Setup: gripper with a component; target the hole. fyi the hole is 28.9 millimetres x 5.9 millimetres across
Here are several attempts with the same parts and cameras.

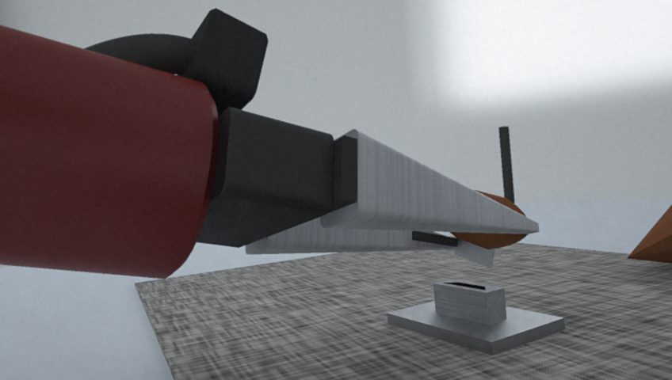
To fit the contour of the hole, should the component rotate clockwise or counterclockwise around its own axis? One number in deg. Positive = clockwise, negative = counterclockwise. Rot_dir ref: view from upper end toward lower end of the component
4

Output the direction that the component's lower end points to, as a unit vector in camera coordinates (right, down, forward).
[-0.10, 0.98, 0.18]

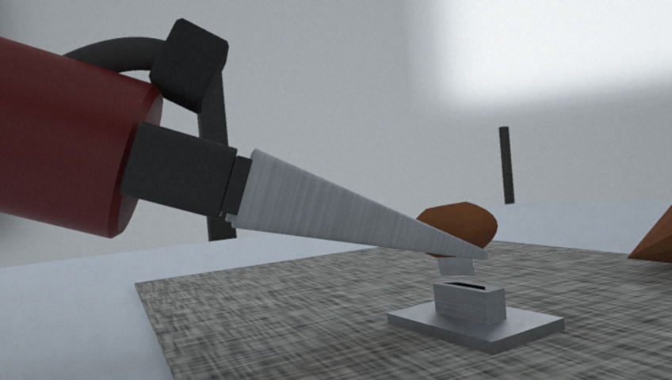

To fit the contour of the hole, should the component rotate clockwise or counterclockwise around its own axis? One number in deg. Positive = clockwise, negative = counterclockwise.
-1

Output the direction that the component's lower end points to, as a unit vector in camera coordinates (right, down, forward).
[0.20, 0.98, -0.04]

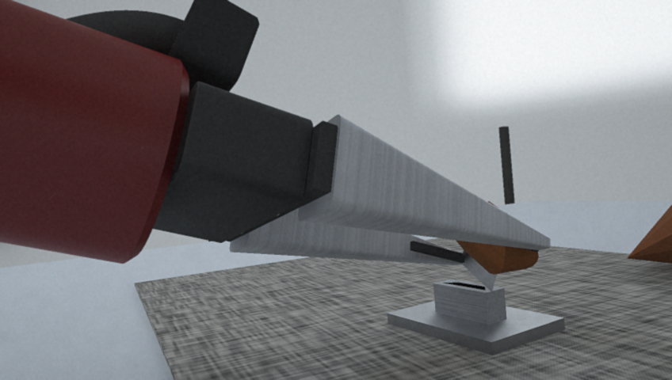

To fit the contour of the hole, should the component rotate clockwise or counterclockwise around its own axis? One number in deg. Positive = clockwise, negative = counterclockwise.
-9

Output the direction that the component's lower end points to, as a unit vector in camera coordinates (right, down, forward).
[-0.10, 0.90, 0.43]

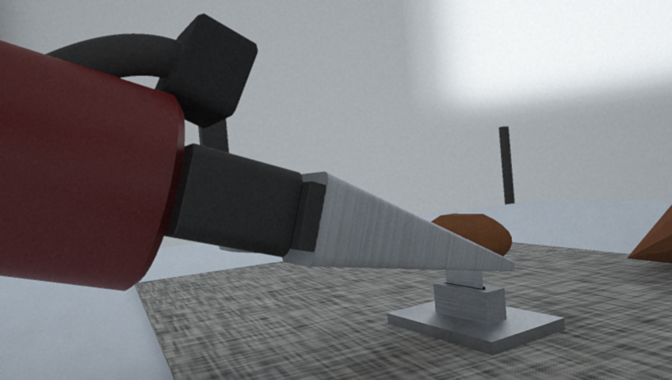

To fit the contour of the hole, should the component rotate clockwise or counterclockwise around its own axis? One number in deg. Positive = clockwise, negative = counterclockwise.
0

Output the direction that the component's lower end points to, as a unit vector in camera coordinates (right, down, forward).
[0.09, 1.00, 0.02]

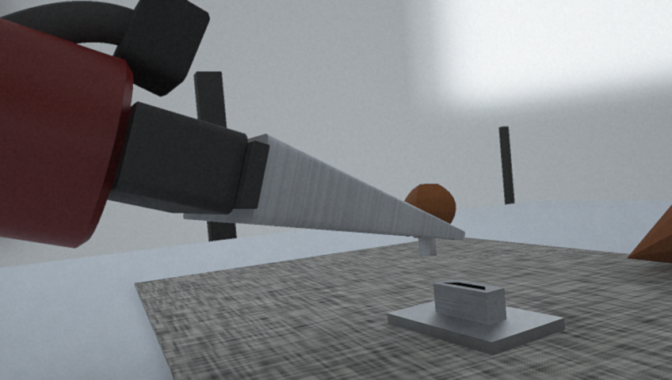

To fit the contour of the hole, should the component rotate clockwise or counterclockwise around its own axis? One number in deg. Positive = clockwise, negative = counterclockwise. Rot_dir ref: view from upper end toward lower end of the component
-28

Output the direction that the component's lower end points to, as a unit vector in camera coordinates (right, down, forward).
[0.04, 0.99, -0.14]

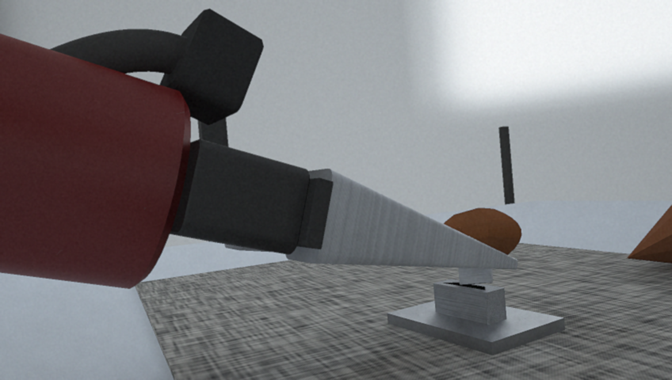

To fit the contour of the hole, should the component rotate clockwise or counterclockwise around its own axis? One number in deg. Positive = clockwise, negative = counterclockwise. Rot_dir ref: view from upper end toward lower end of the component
-9

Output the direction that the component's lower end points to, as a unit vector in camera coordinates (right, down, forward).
[0.01, 0.98, -0.21]

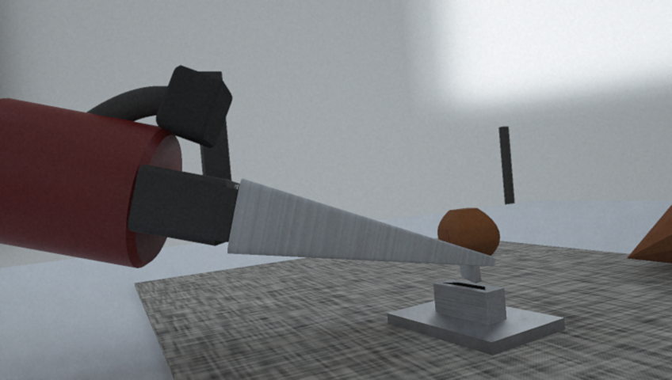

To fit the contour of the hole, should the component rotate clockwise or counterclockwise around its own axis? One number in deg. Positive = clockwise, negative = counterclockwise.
-29

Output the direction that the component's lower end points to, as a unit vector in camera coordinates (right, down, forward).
[0.13, 0.99, -0.03]

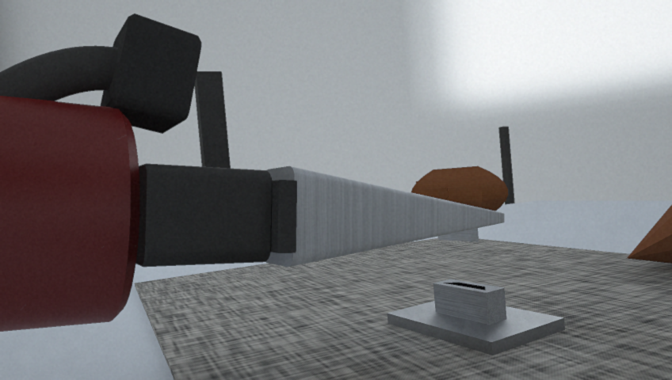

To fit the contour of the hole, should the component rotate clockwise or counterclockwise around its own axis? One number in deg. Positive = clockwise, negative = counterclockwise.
5

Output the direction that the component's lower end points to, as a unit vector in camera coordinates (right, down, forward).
[0.08, 1.00, 0.03]
